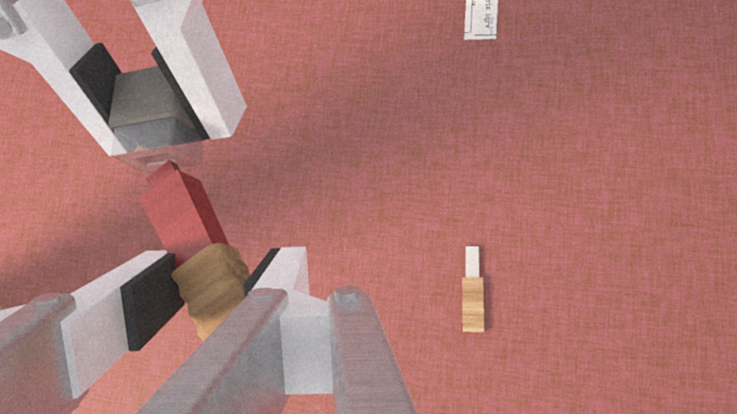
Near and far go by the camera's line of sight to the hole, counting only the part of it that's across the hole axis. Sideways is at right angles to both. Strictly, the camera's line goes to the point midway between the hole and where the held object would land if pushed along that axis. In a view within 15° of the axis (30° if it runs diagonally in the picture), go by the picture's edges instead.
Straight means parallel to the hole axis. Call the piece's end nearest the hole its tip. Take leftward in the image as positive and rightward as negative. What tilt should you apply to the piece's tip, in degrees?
-24°
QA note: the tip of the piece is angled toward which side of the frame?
Left
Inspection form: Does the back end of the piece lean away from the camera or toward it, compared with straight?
The back end leans 19° toward the camera.
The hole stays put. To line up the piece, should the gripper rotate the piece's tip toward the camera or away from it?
Rotate the tip 19° toward the camera.
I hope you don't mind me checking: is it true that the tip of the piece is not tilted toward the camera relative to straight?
Yes
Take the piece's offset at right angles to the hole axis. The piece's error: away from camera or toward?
Away from the camera.
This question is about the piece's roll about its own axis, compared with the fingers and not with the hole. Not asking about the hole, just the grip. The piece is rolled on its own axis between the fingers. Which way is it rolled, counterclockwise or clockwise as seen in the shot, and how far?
Counterclockwise, 19°
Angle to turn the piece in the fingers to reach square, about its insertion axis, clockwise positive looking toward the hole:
+19°
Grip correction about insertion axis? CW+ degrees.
+19°
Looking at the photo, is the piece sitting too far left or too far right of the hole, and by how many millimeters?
Too far right, 1.4 mm
